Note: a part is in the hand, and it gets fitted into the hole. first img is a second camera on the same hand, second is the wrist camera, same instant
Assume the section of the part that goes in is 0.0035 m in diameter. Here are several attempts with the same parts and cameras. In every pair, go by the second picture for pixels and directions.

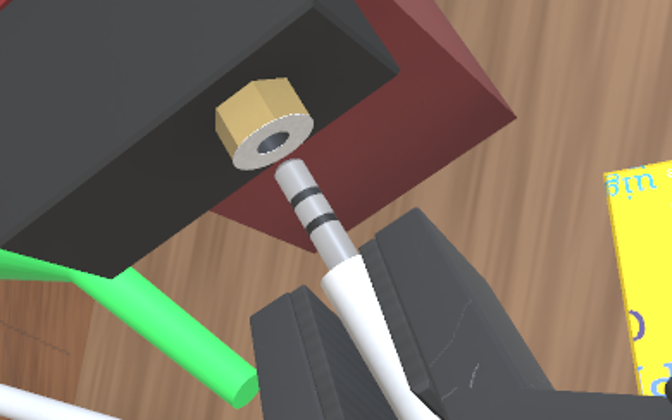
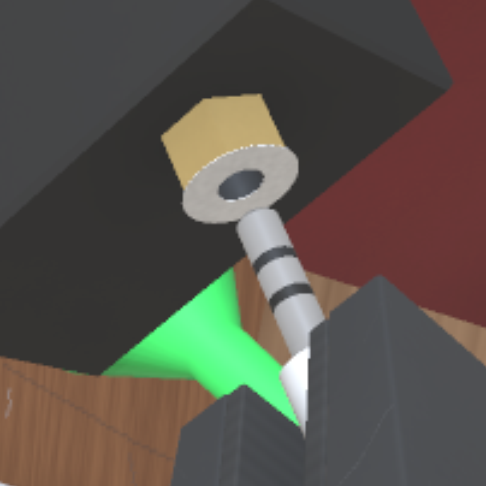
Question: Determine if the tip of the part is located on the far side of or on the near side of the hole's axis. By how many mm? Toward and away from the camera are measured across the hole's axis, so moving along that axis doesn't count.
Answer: 0 mm
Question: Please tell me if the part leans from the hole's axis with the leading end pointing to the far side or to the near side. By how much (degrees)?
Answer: 0 degrees
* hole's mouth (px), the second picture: [240, 184]
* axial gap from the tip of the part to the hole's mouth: 3 mm

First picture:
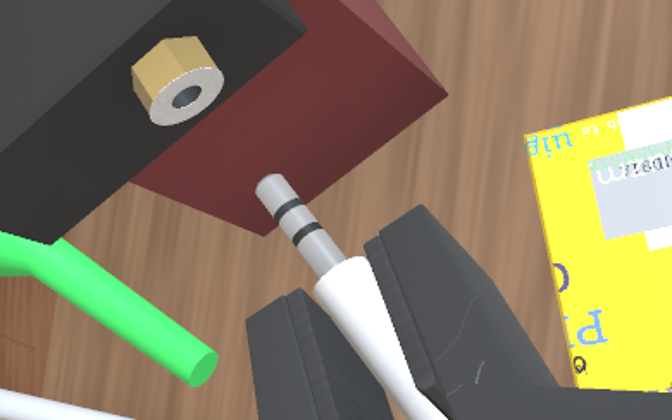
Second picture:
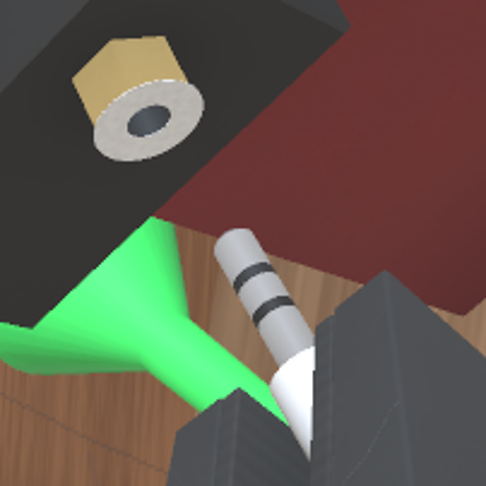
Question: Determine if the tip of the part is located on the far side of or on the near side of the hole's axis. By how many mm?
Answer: near side, 2 mm
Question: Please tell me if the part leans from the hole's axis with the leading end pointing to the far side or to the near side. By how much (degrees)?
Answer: far side, 2 degrees
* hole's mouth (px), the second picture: [148, 120]
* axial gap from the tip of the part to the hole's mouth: 16 mm

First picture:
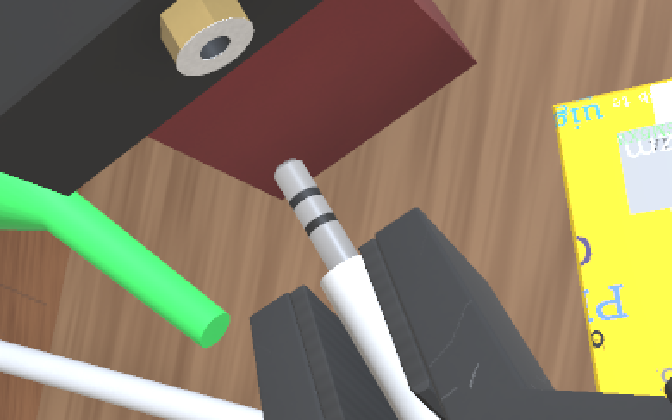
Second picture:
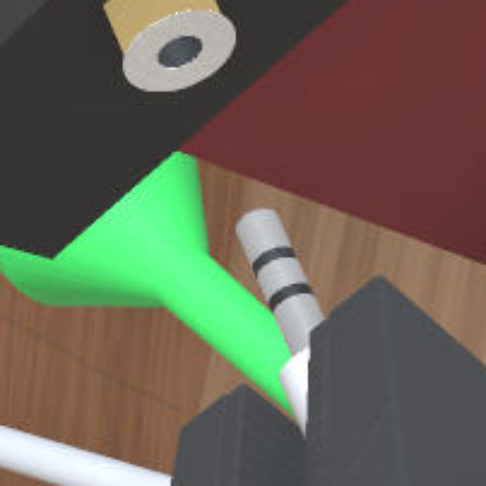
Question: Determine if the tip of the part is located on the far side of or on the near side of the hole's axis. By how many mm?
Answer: 0 mm
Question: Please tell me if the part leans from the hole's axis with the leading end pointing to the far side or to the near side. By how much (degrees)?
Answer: 0 degrees
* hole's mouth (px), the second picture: [179, 51]
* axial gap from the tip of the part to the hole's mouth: 18 mm

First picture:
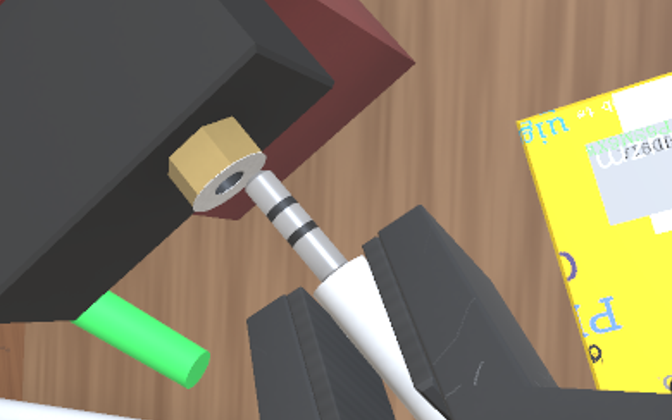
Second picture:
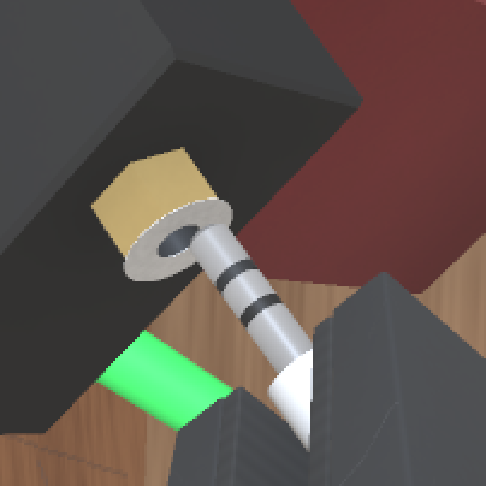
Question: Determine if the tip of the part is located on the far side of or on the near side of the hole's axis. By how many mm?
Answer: near side, 2 mm
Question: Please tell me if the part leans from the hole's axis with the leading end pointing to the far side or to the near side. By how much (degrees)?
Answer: near side, 2 degrees
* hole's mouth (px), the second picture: [178, 240]
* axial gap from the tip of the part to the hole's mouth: 2 mm

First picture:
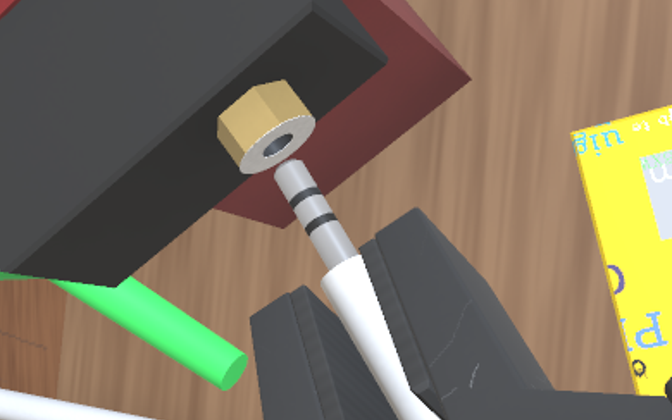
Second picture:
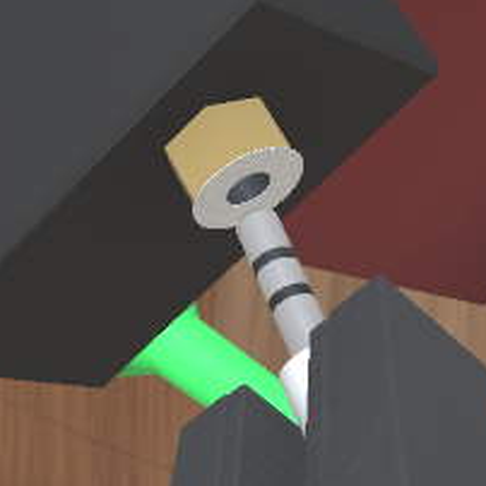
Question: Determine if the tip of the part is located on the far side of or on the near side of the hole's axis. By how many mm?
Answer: near side, 1 mm
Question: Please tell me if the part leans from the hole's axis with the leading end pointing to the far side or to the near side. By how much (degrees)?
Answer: far side, 3 degrees
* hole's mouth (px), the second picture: [248, 188]
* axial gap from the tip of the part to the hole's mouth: 3 mm
